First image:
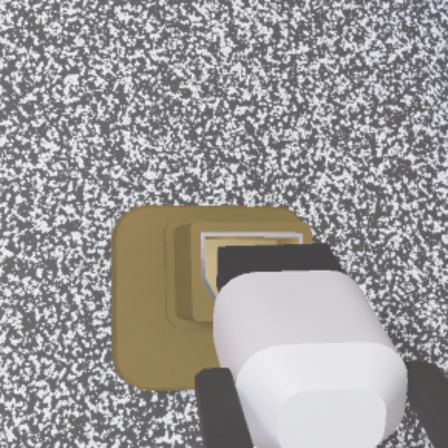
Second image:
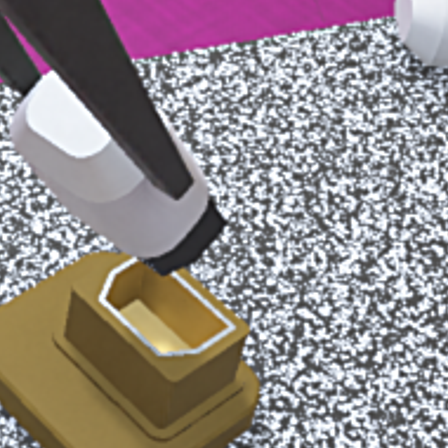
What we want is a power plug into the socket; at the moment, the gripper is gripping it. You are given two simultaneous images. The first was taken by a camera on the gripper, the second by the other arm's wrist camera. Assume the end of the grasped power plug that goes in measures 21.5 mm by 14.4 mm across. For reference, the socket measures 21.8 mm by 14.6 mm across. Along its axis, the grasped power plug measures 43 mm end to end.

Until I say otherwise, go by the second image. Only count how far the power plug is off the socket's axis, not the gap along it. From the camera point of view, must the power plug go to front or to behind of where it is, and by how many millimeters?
To front, 0.8 mm
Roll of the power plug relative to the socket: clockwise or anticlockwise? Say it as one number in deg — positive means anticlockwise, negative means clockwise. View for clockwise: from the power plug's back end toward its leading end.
3
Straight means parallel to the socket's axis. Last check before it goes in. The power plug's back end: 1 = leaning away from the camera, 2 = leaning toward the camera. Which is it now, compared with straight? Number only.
2
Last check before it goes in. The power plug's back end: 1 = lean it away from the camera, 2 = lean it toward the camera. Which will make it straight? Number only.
1
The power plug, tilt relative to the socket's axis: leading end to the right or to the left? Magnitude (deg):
Right, 22°
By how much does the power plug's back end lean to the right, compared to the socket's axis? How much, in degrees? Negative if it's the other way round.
-22
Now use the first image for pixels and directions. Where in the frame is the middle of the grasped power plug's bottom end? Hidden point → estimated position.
x=271, y=277
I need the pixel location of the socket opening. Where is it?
x=253, y=270
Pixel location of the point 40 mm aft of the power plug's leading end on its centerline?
x=326, y=411
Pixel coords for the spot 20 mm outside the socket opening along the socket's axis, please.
x=286, y=269
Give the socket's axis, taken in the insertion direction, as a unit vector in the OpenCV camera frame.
[-0.19, 0.27, 0.95]
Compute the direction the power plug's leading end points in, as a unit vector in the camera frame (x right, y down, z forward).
[-0.06, -0.25, 0.97]
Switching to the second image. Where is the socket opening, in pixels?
x=160, y=307
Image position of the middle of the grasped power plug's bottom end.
x=157, y=224
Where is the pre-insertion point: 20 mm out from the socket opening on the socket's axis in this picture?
x=177, y=237
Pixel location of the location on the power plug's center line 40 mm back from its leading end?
x=80, y=121
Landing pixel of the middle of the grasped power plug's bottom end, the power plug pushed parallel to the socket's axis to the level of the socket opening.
x=140, y=298
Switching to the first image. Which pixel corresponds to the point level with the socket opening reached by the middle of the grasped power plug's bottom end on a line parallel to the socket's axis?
x=237, y=278
